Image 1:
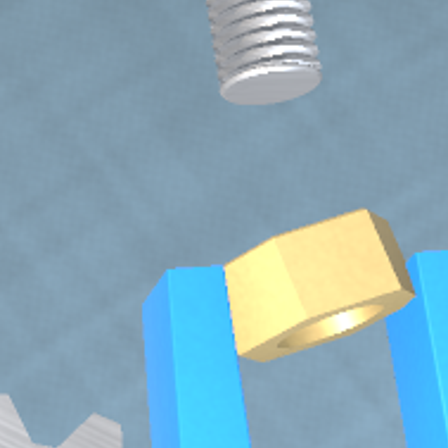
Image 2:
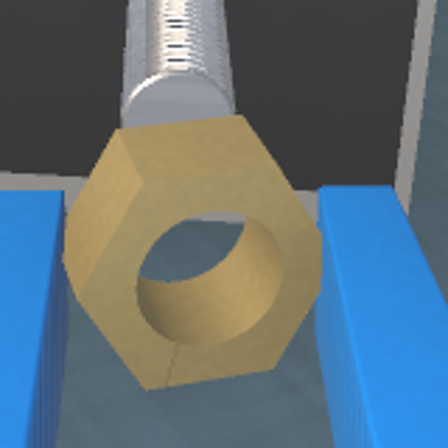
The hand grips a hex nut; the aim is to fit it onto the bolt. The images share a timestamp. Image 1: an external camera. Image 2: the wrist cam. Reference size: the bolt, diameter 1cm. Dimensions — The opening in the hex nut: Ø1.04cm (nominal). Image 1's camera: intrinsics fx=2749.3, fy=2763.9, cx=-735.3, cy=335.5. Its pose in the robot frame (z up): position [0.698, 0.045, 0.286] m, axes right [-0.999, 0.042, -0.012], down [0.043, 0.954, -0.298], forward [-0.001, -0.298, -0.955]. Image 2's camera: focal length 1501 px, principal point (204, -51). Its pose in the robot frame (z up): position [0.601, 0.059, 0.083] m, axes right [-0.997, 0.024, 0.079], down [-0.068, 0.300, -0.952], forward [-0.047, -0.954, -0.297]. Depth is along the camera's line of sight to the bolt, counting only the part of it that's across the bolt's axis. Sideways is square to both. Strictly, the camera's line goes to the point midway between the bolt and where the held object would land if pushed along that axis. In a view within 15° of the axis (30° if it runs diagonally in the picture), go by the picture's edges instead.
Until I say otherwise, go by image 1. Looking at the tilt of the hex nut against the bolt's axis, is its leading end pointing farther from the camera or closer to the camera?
closer
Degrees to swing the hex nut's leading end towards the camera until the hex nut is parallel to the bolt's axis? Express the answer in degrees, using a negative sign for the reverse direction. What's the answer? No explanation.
-6
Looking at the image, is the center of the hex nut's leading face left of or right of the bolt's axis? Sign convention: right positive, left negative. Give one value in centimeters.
0.0
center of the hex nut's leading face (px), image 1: (295, 246)
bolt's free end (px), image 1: (271, 87)
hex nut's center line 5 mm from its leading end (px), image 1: (315, 293)
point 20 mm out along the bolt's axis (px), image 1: (302, 279)
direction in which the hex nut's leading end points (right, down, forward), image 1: [-0.29, -0.92, 0.28]
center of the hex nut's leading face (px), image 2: (178, 219)
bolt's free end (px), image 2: (178, 125)
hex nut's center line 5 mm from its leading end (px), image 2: (196, 253)
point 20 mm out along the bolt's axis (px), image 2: (181, 241)
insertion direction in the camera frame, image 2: [-0.02, -0.30, 0.95]
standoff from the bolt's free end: 1.7 cm
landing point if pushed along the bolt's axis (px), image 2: (177, 126)
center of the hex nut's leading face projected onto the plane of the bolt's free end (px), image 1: (270, 88)
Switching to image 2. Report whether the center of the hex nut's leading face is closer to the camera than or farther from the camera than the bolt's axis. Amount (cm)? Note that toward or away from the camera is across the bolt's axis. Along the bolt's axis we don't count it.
0.0 cm
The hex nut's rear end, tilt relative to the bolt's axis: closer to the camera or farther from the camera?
farther
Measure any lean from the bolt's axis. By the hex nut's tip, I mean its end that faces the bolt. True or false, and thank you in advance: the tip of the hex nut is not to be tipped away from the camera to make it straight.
False
